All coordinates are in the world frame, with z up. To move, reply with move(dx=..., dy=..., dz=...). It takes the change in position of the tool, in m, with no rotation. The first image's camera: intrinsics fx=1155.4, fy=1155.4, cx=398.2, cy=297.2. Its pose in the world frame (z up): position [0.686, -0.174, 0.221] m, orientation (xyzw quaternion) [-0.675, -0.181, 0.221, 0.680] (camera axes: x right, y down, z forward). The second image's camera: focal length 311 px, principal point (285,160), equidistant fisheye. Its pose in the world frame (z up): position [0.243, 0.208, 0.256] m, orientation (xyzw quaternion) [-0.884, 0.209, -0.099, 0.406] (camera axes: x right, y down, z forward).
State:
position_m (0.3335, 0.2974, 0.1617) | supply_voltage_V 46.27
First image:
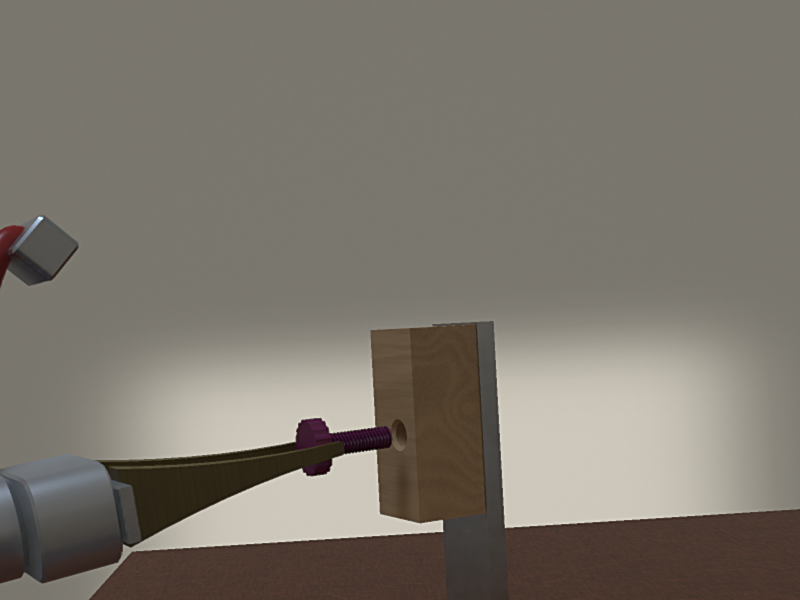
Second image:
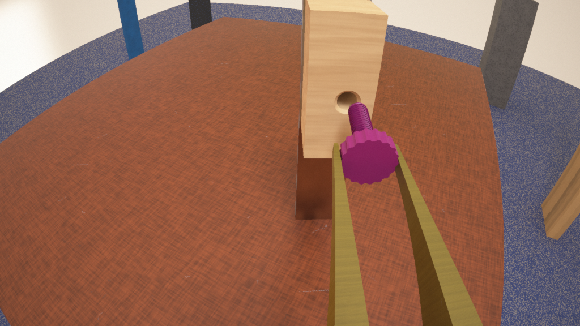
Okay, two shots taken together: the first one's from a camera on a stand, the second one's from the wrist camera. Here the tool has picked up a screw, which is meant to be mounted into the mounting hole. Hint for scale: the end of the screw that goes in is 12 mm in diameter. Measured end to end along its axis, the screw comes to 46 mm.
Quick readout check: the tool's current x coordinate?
0.3335

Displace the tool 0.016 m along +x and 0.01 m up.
move(dx=0.0160, dy=0.0000, dz=0.0100)
